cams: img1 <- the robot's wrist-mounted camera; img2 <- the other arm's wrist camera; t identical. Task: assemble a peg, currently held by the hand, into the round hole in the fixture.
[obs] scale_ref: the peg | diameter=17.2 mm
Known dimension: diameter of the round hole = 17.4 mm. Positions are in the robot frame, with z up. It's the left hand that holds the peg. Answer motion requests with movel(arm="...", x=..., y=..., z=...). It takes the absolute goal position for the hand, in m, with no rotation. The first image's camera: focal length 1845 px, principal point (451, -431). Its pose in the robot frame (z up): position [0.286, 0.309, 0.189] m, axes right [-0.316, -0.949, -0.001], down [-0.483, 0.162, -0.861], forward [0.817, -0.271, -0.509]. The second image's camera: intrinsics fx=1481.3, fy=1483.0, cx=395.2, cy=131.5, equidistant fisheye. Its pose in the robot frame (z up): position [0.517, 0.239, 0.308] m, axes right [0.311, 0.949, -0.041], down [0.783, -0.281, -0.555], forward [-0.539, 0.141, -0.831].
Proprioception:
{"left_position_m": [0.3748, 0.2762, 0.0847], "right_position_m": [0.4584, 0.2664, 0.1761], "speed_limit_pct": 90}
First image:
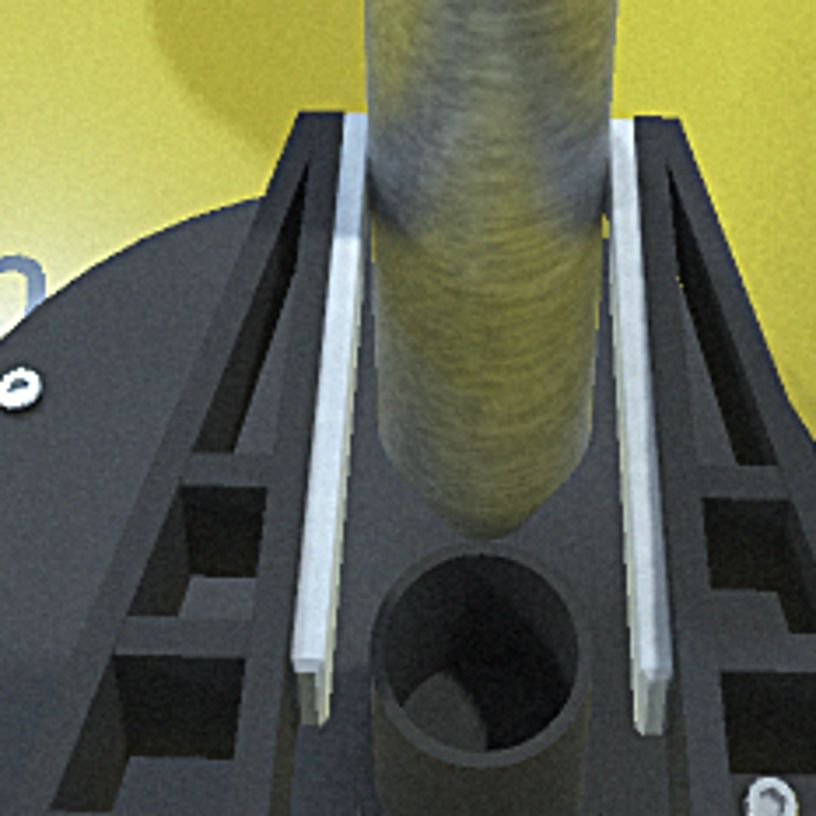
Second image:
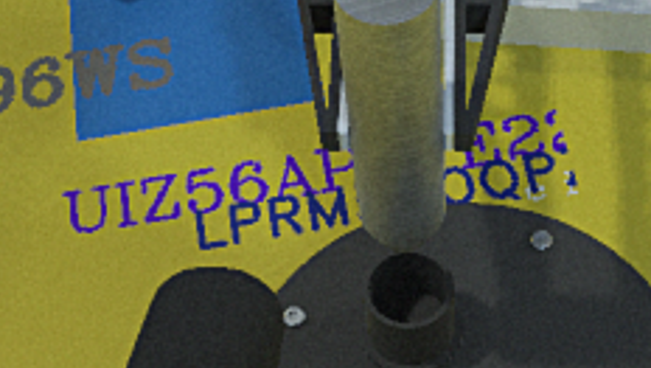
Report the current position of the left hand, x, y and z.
[0.3748, 0.2762, 0.0847]
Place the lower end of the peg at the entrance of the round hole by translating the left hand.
movel(arm="left", x=0.3748, y=0.2762, z=0.0613)
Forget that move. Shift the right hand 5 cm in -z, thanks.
movel(arm="right", x=0.4584, y=0.2664, z=0.1261)
